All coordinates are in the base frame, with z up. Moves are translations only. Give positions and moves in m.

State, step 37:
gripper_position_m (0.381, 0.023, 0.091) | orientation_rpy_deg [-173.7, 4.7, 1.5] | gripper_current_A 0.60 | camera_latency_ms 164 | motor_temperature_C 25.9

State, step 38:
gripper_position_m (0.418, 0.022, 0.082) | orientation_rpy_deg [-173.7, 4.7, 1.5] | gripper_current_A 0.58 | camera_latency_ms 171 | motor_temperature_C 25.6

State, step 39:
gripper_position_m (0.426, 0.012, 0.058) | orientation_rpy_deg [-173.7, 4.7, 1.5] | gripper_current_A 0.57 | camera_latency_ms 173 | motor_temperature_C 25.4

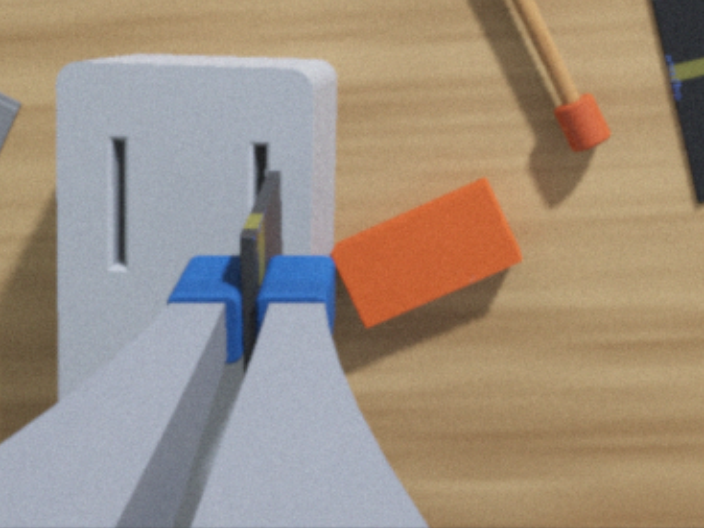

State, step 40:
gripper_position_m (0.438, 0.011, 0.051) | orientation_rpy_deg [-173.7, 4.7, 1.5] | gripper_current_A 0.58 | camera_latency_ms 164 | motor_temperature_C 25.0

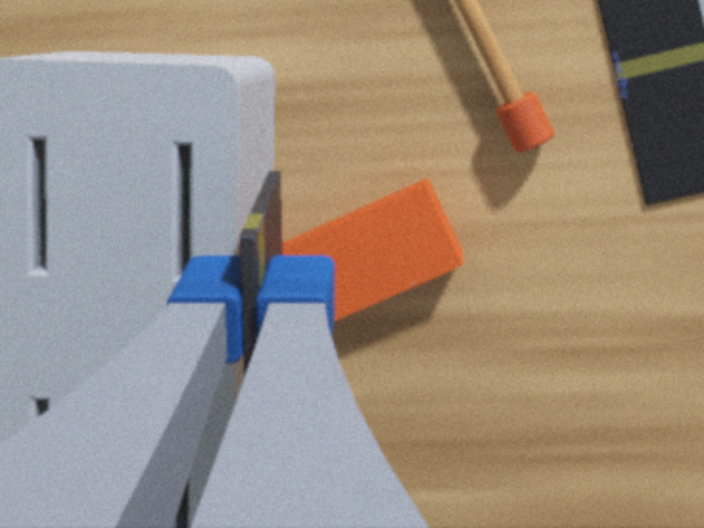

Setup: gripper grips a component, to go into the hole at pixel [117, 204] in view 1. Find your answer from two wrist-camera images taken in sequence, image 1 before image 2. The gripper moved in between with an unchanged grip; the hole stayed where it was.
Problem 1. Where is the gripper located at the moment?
(0.438, 0.011, 0.051)
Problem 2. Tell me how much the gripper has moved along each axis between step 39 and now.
(0.012, -0.001, -0.007)
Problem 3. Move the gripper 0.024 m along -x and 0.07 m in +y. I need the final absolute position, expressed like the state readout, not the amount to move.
(0.414, 0.081, 0.051)
